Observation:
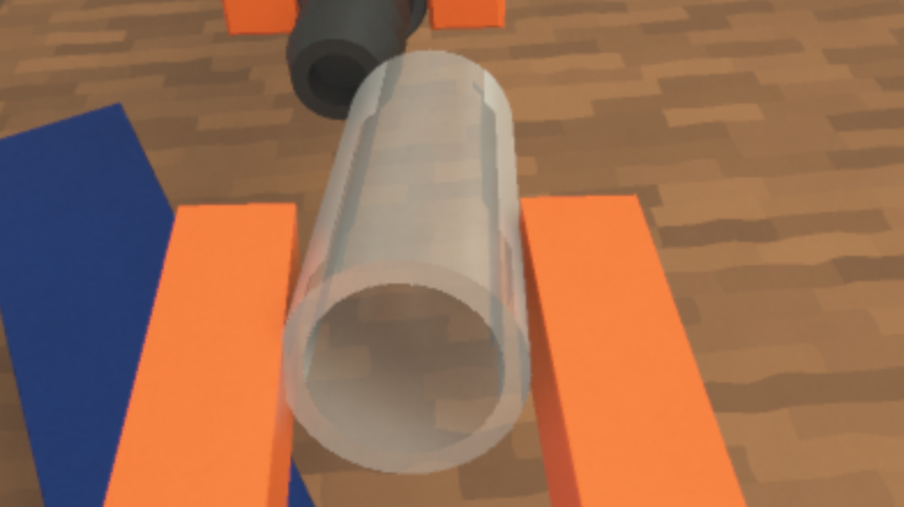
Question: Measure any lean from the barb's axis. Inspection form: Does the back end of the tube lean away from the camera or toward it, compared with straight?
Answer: The back end leans 11° toward the camera.
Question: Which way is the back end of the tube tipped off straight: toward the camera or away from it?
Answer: The back end is tipped toward the camera.
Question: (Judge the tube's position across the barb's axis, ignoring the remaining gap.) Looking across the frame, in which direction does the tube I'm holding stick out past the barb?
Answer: To the right.
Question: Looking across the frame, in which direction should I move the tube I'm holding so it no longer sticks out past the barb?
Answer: To the left.
